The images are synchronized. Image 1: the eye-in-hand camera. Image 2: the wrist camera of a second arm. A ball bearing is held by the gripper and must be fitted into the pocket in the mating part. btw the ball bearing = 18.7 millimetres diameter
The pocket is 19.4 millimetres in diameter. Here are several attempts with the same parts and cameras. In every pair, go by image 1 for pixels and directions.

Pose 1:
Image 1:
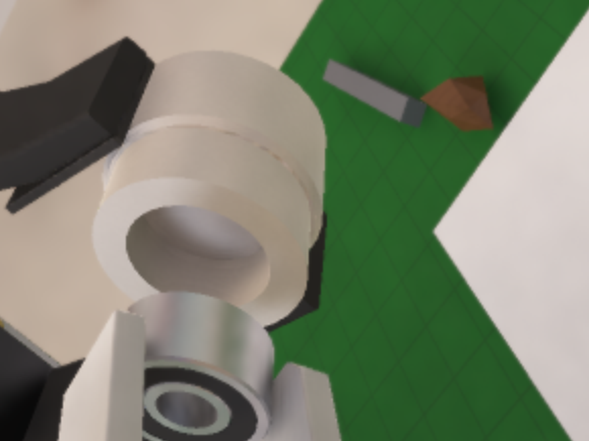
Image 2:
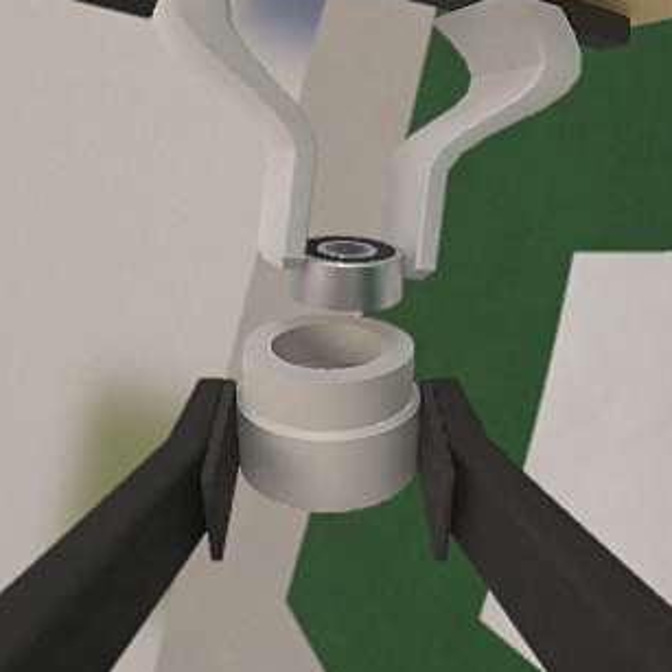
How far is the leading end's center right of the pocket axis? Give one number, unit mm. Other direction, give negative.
2.1
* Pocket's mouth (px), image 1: [196, 259]

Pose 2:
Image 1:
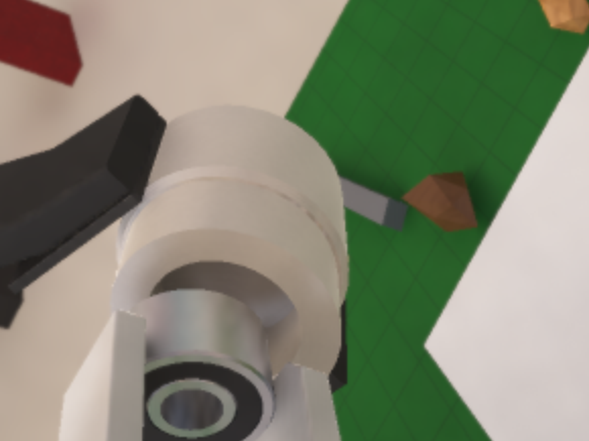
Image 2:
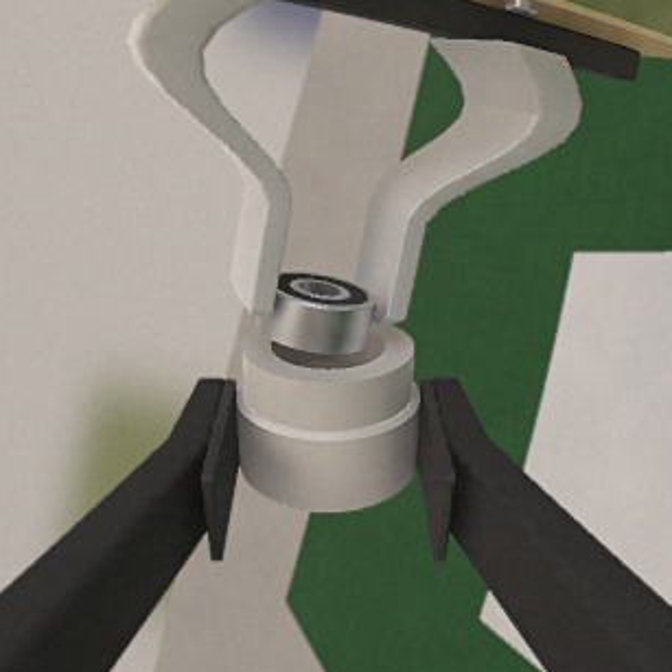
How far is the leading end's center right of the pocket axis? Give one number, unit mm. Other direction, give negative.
-3.6
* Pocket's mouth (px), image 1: [222, 324]
